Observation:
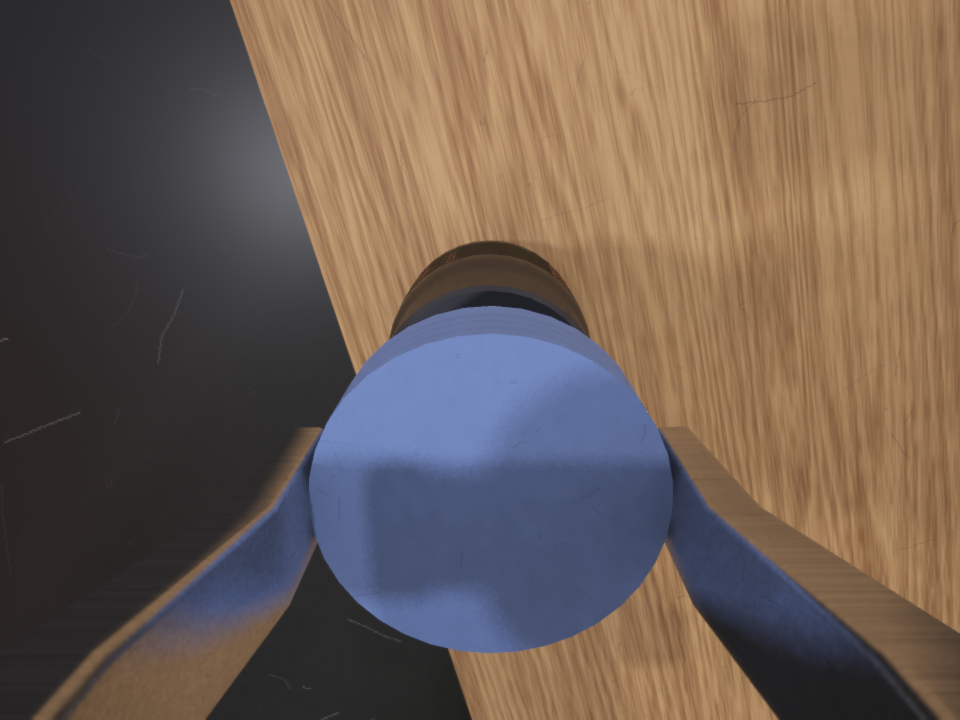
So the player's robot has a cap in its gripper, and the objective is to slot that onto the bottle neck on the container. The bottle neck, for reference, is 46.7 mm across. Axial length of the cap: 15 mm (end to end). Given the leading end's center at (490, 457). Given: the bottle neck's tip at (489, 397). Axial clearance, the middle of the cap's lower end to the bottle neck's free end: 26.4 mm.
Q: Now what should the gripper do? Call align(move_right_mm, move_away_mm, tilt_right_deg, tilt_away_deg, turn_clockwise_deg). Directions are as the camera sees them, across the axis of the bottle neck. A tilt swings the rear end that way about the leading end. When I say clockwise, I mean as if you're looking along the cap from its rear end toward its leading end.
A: align(-0.1, 0.0, 0, 0, 0)
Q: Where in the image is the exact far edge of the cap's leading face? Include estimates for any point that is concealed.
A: (490, 586)
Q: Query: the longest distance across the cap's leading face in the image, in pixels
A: 311 px
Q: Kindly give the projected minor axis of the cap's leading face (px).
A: 279 px
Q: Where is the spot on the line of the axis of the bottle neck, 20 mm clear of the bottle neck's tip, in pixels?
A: (489, 440)
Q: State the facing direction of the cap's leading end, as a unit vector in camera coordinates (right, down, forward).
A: [0.01, -0.32, 0.95]
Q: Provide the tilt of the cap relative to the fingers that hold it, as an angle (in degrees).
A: 0 deg
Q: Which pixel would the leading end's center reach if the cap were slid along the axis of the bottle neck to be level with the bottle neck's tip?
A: (490, 397)
